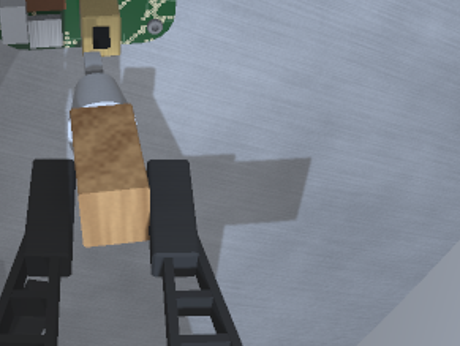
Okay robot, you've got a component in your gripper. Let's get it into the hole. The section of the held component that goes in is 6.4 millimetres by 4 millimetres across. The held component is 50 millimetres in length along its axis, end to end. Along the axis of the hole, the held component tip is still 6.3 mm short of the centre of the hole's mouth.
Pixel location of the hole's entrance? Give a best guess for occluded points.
(101, 37)

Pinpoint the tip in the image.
(92, 62)

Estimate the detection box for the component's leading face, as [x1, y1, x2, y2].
[83, 50, 101, 73]

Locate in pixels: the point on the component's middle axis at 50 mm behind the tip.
(115, 217)

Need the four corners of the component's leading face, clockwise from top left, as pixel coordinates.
(83, 51), (100, 50), (101, 72), (84, 73)

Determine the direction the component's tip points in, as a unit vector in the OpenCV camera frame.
[-0.17, -0.55, 0.82]

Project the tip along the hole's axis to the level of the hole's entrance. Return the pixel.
(90, 47)

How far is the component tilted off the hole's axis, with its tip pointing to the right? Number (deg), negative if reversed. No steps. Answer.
-1

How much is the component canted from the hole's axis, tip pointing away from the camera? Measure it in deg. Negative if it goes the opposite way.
1

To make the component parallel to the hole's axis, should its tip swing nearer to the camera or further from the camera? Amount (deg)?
Nearer, 1°

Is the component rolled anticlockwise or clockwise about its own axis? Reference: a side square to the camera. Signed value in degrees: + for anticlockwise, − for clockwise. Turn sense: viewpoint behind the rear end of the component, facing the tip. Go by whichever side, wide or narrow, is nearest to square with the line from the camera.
-4

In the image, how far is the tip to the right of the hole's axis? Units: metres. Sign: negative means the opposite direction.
-0.003

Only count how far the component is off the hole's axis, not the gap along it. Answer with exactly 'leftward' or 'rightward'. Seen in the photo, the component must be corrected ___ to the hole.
rightward

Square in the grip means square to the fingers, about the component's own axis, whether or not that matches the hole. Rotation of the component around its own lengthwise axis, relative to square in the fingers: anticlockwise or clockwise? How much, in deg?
Anticlockwise, 2°

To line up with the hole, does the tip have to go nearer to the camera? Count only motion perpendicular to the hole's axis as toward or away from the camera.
Yes

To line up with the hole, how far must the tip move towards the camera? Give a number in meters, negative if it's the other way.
0.002
